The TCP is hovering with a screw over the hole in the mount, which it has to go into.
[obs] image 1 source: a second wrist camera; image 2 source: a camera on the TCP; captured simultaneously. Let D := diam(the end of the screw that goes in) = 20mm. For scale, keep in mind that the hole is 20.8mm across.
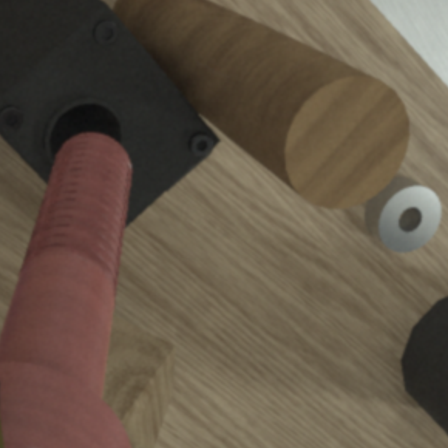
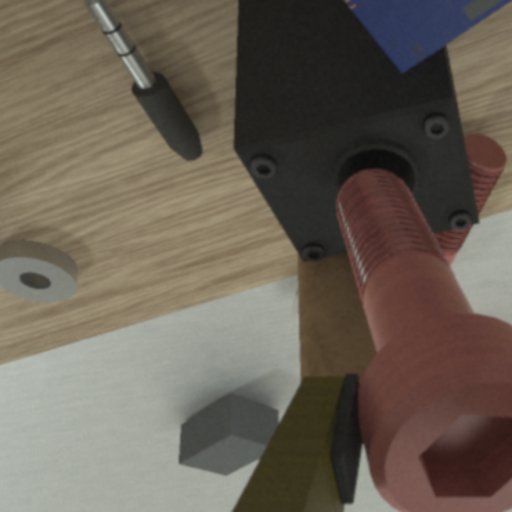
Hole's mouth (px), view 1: (85, 139)
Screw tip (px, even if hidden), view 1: (93, 165)
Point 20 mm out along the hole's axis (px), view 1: (110, 171)
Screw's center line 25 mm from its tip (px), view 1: (81, 221)
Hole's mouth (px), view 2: (376, 180)
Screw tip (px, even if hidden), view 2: (374, 206)
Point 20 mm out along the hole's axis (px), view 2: (382, 237)
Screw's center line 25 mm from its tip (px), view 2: (390, 246)
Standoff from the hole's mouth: 11 mm
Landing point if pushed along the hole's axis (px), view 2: (371, 173)
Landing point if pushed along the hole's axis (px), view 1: (80, 147)

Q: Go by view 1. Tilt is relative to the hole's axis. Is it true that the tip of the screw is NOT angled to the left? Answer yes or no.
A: yes

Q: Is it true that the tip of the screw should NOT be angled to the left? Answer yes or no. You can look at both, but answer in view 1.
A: no

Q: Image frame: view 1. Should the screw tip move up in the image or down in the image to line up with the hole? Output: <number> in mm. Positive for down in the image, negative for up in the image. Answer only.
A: -2

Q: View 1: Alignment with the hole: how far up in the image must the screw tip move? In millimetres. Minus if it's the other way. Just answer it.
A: 2

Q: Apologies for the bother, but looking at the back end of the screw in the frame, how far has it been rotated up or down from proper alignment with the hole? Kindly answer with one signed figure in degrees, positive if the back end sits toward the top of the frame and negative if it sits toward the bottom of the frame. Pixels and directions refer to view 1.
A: -5°

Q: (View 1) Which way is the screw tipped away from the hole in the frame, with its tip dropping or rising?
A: rising

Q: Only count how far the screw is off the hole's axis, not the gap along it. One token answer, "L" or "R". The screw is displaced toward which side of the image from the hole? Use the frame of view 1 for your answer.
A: L

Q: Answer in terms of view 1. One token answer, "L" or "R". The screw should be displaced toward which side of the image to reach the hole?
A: R
